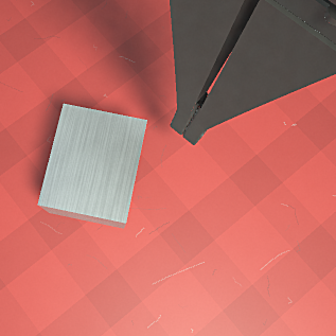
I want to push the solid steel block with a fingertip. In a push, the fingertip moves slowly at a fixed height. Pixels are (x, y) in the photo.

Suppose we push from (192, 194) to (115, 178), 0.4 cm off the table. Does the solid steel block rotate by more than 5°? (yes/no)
no

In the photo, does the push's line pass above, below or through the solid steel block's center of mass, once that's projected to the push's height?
Through it

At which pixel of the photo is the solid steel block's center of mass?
(95, 169)

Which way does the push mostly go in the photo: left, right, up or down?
left
